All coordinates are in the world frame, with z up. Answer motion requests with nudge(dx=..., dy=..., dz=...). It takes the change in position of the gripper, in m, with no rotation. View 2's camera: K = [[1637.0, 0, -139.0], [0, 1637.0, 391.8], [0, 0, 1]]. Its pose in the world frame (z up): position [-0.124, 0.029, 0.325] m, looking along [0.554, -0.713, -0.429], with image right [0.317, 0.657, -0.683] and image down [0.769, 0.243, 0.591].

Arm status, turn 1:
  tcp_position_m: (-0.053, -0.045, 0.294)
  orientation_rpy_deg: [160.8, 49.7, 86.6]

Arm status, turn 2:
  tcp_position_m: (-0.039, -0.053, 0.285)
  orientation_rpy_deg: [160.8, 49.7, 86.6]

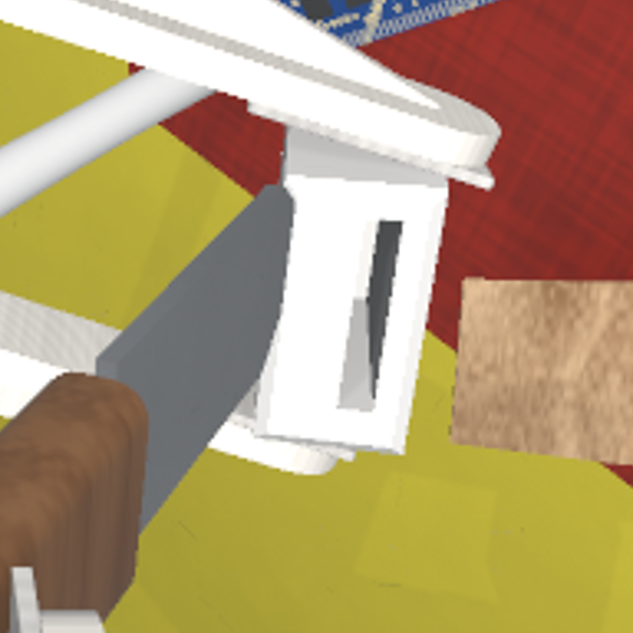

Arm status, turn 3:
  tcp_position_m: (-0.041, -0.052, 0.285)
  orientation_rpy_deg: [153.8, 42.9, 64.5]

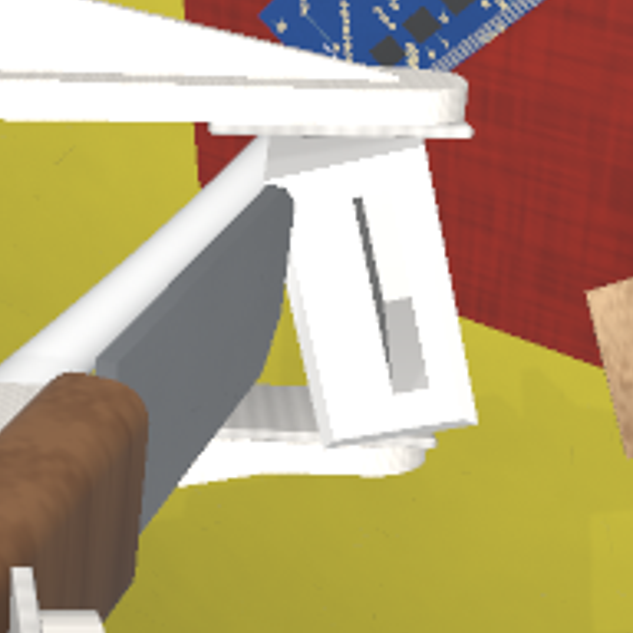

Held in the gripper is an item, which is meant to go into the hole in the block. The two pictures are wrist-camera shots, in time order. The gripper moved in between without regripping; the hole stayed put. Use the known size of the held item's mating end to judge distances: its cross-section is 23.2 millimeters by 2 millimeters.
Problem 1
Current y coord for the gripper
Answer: -0.052
